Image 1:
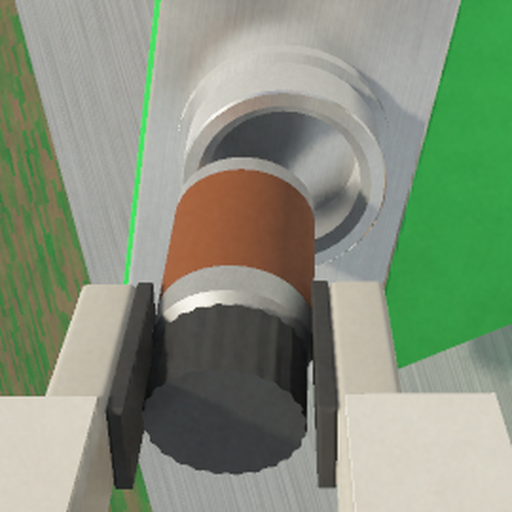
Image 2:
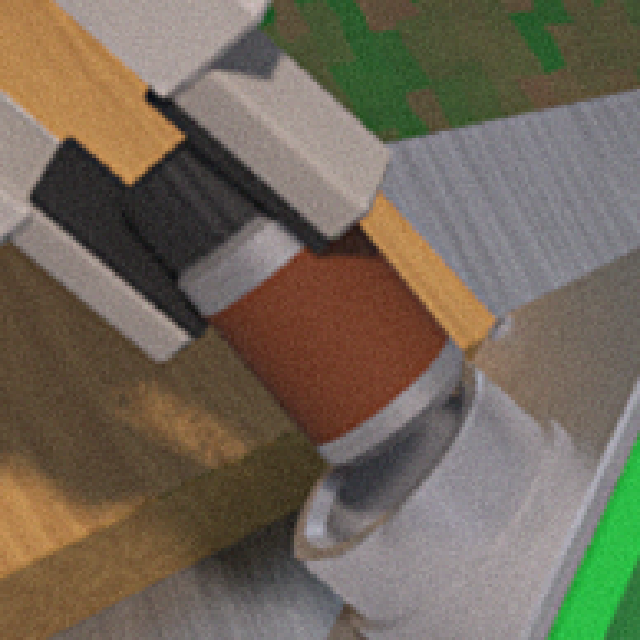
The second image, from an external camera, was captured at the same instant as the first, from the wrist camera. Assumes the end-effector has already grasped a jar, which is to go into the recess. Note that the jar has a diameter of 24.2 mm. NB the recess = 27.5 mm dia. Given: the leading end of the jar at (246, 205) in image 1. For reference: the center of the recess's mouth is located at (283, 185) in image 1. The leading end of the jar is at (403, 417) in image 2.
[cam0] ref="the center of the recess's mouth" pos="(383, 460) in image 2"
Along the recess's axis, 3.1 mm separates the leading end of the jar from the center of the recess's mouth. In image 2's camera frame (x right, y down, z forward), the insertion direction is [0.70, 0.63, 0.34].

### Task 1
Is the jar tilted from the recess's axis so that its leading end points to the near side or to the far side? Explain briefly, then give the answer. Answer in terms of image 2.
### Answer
If it were straight, the jar would be seen about 71° from end-on
It's seen about 77° from end-on
Its back end leans 77 - 71 = 6° to the far side, so its leading end points to the near side
So: near side
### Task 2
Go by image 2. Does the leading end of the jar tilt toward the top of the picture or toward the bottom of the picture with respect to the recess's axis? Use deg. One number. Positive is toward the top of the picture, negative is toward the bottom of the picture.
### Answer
-8
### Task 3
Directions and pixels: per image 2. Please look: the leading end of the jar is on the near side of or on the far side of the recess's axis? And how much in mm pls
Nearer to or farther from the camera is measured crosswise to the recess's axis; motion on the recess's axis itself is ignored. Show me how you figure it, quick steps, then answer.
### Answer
Image 2: leading end at (403, 417), recess at (383, 460)
Image 1: leading end at (246, 205), recess at (283, 185)
Let g be the gap along the axis, d the offset away from image 2's camera, and s the offset downward in image 2
s ≈ -6.3 mm
In image 2 it looks 2.0 mm out along the axis: 0.94 g + 0.33 d = 2.0
In image 1 it looks -6.6 mm across the axis (right is positive): 0.68 d + 0.73 s = -6.6
Solving: g = 3.2 mm, d = -2.9 mm
So: near side, 2.9 mm
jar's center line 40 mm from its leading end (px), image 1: (228, 380)
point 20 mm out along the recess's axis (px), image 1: (283, 245)
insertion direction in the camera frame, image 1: [0.02, -0.47, 0.88]
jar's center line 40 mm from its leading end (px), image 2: (218, 192)
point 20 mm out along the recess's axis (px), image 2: (281, 368)
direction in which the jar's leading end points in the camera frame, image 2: [0.62, 0.74, 0.24]
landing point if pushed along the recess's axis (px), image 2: (419, 431)
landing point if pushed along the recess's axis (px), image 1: (247, 196)
